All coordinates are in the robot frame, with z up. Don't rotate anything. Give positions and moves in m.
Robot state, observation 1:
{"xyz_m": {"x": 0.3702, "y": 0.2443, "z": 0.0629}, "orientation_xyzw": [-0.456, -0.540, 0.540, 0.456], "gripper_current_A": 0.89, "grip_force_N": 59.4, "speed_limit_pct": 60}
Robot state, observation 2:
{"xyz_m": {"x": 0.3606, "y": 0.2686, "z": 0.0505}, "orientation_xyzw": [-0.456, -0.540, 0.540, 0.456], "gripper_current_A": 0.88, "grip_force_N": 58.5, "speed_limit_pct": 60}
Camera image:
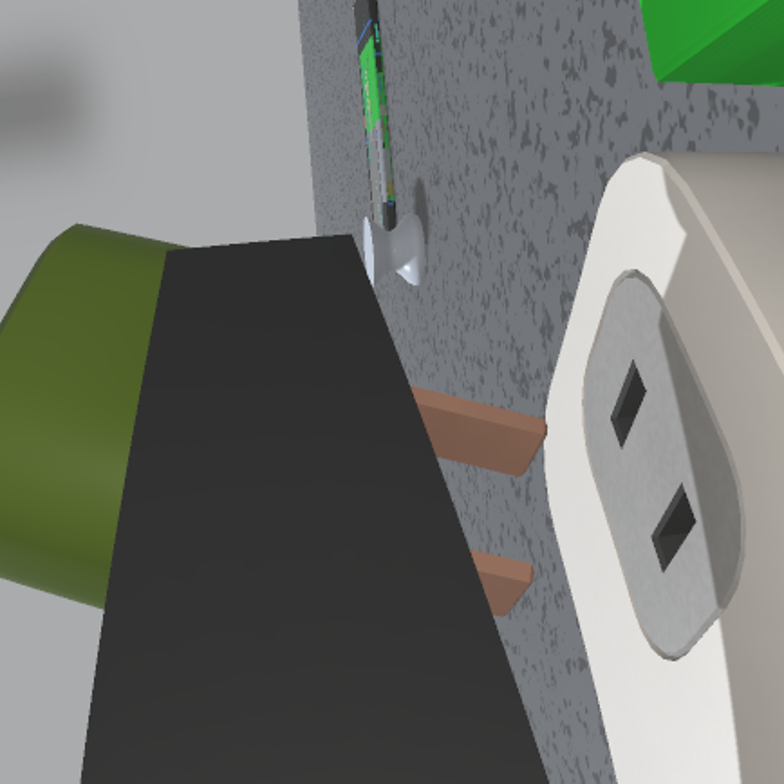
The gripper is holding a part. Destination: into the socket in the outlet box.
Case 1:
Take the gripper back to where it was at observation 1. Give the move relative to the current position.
{"x": 0.0096, "y": -0.0243, "z": 0.0124}
